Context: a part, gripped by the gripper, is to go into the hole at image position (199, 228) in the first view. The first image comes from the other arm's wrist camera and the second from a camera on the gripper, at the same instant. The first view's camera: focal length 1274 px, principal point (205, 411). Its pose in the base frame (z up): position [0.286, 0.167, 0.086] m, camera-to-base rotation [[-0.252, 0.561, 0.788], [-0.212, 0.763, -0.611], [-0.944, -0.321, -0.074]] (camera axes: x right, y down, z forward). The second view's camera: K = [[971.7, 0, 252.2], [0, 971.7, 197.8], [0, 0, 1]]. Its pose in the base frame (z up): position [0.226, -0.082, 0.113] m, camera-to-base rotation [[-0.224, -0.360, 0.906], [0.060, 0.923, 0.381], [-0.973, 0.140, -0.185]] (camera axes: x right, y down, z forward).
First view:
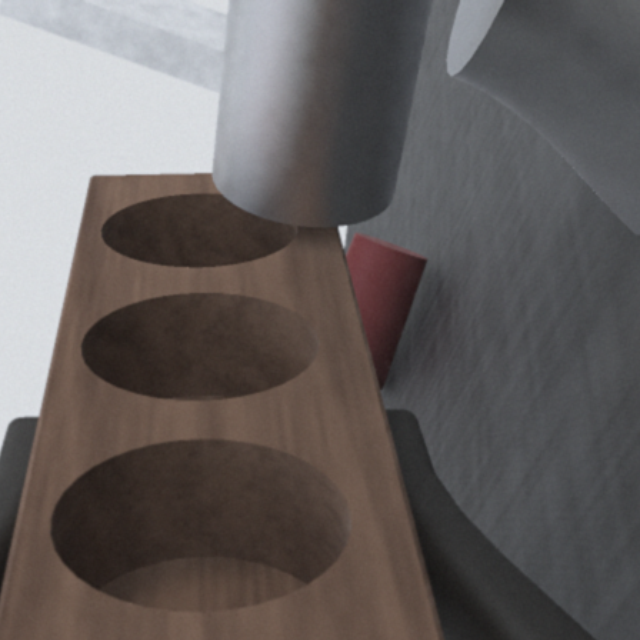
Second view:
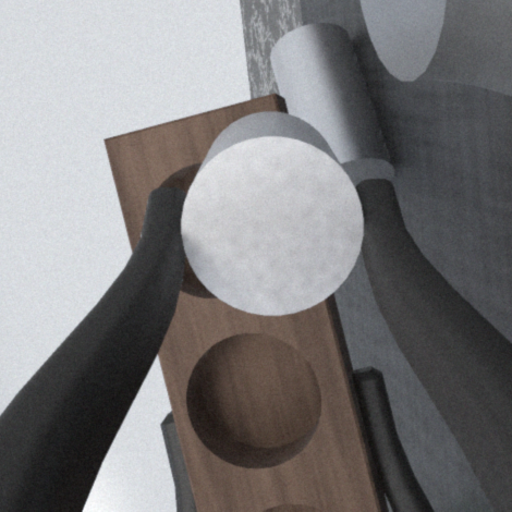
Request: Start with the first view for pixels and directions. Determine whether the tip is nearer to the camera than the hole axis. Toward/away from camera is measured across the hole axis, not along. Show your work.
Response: Tip at (303, 180), hole at (199, 228)
Gap along the axis ≈ 5.0 mm
Pushed straight in, it lands at (302, 207)
Its miss has a component of 19.6 px further from the camera
Scale that way ≈ 2.17 px/mm
Offset = 19.6 / 2.17 = 9.0 mm
Final answer: No
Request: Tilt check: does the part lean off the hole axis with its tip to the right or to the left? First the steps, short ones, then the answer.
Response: Tip at (303, 180)
20 mm back along its center line: (319, 69)
If it were straight, that would be at (305, 62)
The difference has a component of 13.4 px to the right
At about 6.19 px/mm, that's 13.4 / 6.19 = 2.2 mm
Its tail end leans asin(2.2 / 20) = 6° that way, so its tip points to the left
Final answer: Left
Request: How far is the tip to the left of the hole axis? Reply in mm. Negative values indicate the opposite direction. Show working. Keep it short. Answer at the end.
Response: Tip at (303, 180), hole at (199, 228)
Gap along the axis ≈ 5.0 mm
Pushed straight in, it lands at (302, 207)
Its miss has a component of 103.1 px to the right
Scale that way ≈ 5.89 px/mm
Offset = 103.1 / 5.89 = 17.5 mm
Final answer: -17.5
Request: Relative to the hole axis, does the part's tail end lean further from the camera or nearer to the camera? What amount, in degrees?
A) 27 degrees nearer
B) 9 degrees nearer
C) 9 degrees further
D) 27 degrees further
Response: B
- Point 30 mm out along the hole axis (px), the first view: (195, 46)
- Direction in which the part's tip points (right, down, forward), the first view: [-0.08, 0.78, 0.62]
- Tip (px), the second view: (270, 178)
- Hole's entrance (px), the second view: (210, 230)
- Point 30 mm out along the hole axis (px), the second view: (182, 240)
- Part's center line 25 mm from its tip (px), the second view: (271, 195)
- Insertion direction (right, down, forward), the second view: [0.15, -0.04, 0.99]
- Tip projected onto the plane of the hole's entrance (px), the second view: (273, 178)
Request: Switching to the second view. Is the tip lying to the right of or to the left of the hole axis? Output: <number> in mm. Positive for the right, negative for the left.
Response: 15.2
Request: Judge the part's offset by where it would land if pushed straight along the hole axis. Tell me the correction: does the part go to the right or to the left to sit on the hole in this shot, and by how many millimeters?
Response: To the left, 15.2 millimeters
